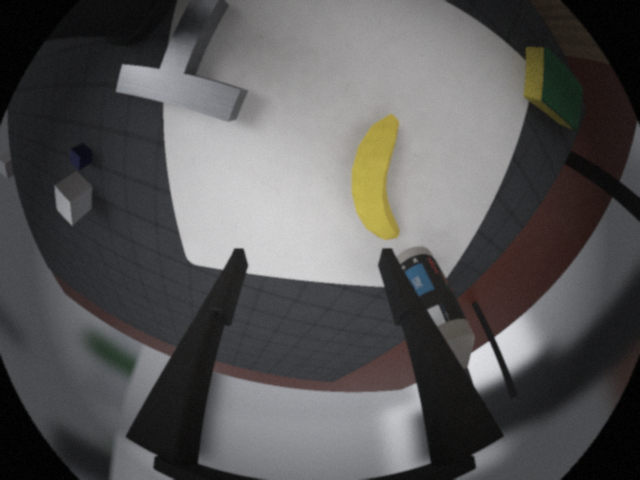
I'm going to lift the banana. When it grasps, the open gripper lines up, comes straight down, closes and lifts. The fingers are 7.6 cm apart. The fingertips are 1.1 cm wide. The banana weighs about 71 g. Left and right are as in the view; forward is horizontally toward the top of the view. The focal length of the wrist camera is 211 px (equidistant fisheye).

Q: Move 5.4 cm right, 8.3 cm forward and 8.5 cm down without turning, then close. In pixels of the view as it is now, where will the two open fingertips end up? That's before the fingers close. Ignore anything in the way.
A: (334, 96) and (425, 108)

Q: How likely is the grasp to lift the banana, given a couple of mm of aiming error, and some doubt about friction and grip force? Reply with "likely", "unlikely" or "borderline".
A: unlikely
